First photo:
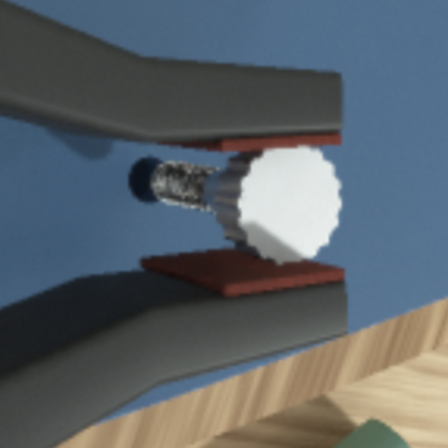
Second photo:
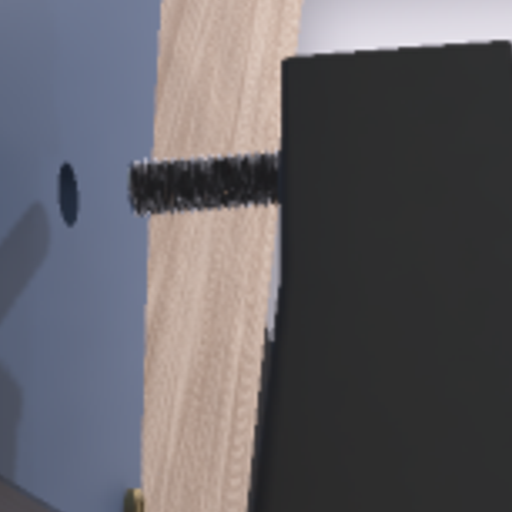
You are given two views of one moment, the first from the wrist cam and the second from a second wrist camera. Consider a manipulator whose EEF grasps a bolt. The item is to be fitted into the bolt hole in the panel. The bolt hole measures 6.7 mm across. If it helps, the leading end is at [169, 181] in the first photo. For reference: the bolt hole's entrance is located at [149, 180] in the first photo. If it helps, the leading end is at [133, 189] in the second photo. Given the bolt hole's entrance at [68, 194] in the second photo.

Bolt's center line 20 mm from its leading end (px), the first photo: [240, 194]
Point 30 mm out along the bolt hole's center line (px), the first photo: [247, 191]
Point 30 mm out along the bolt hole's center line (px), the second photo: [356, 173]
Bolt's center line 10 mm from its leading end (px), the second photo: [229, 181]
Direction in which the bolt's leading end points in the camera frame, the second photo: [-1.00, 0.08, 0.02]
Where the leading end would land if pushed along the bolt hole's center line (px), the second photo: [68, 194]
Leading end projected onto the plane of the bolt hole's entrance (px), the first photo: [149, 179]
